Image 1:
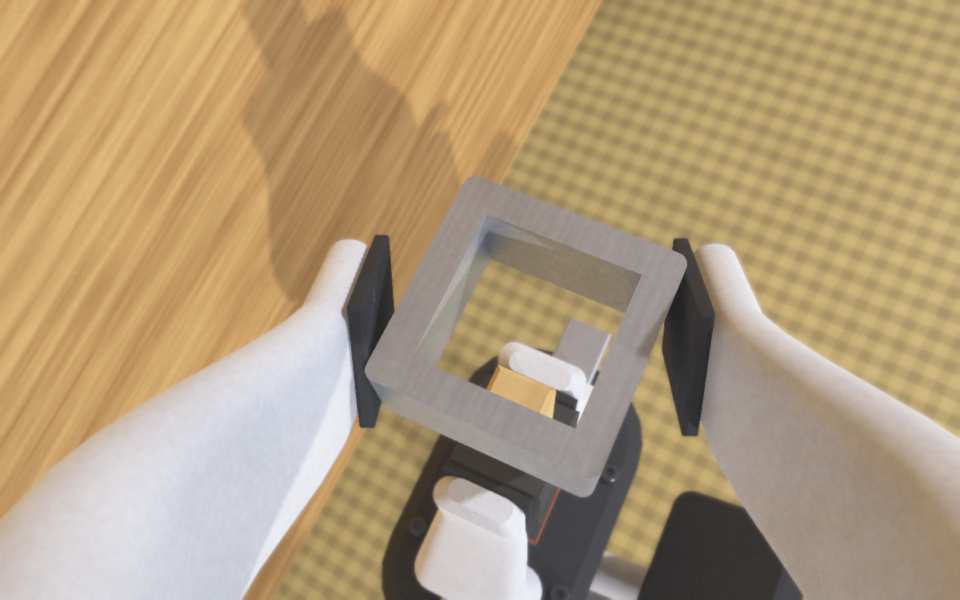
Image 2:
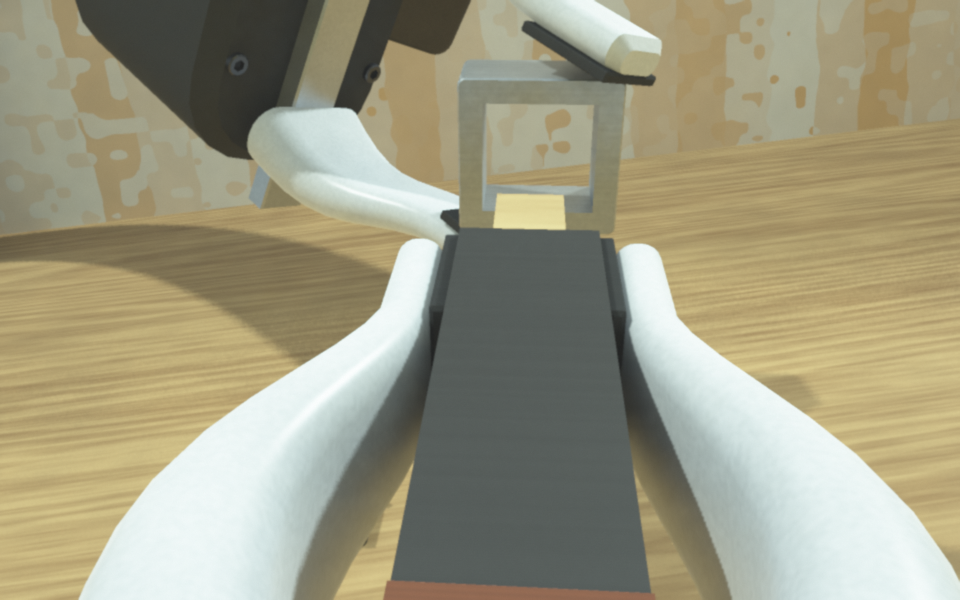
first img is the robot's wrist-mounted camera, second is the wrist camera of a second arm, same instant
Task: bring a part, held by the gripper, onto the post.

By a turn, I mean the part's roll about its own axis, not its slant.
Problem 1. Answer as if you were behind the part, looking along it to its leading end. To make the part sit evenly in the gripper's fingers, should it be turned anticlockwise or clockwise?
Anticlockwise
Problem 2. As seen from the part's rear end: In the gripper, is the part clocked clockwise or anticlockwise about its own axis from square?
Clockwise
